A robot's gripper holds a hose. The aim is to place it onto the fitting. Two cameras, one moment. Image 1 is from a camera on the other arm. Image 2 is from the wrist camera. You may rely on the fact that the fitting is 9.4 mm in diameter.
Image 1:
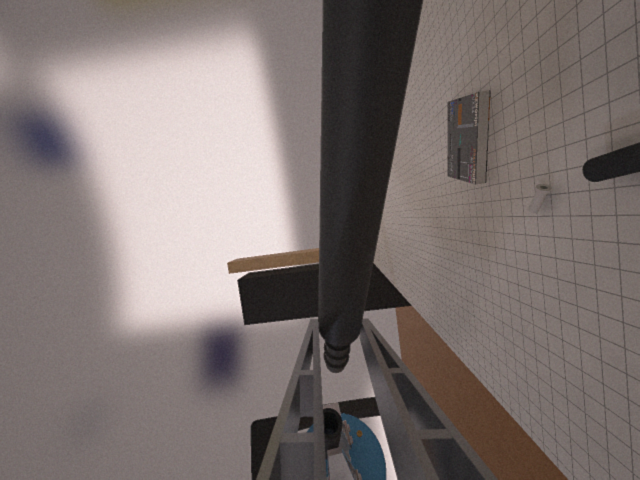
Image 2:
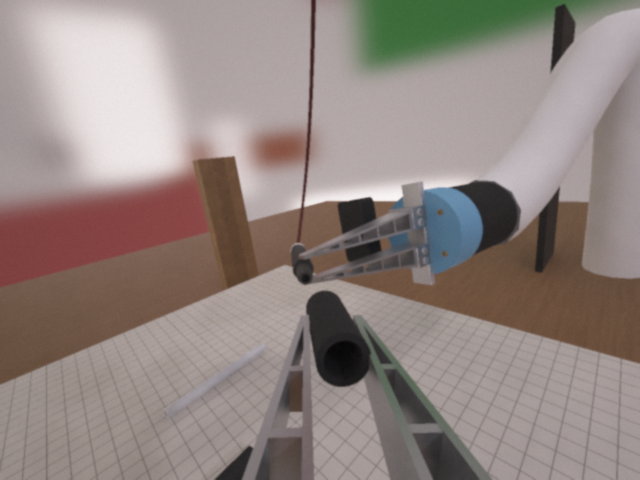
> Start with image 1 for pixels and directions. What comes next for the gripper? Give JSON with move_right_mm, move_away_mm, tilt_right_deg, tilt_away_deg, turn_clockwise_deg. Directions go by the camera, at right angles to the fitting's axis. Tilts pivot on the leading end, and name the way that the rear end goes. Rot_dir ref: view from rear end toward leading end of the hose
{"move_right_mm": 0.3, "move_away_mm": 3.7, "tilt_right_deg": 0, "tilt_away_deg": 0, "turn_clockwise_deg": 0}
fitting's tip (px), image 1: [335, 363]
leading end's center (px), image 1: [328, 422]
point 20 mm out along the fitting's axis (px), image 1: [333, 386]
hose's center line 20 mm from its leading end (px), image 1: [327, 435]
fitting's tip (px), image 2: [305, 278]
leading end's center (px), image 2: [324, 308]
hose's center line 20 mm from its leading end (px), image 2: [332, 331]
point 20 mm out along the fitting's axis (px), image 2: [308, 288]
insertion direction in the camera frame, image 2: [-0.11, -0.10, 0.99]
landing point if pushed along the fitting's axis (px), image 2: [311, 275]
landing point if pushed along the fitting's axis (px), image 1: [333, 373]
